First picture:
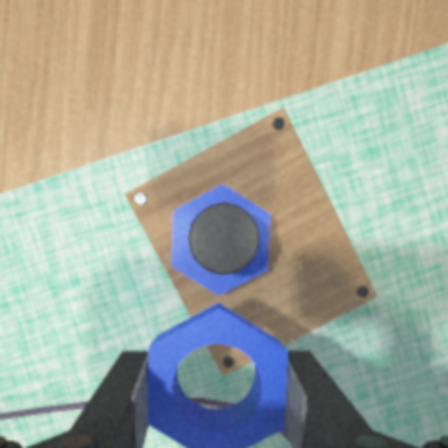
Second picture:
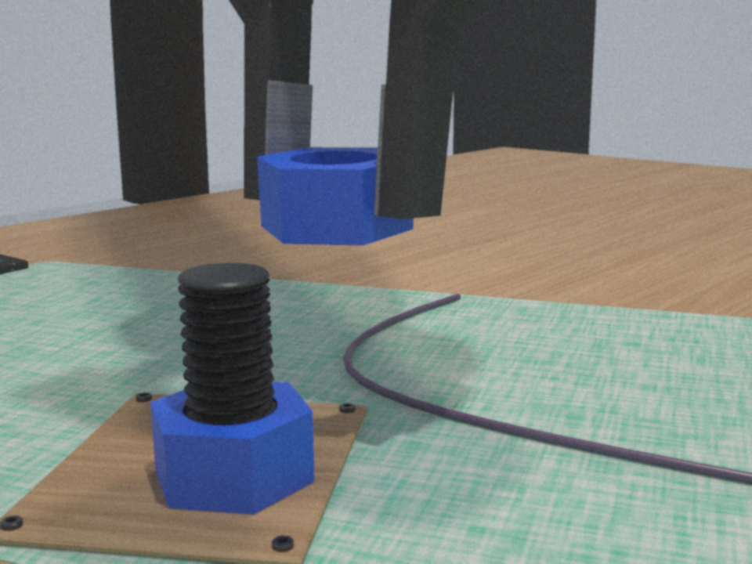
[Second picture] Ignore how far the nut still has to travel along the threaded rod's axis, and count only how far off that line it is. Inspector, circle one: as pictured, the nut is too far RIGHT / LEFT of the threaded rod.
Right
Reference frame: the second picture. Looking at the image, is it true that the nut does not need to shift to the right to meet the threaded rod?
Yes
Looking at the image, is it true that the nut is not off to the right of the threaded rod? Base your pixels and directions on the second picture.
No
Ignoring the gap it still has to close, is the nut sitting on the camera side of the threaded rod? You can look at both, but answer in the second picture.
No
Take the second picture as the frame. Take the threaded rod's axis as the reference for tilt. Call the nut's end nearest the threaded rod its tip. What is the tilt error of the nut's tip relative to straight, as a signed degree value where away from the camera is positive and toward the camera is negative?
+2°
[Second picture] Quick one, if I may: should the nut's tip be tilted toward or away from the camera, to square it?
Toward
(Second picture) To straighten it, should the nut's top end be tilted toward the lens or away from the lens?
Away from the lens, 2 degrees.
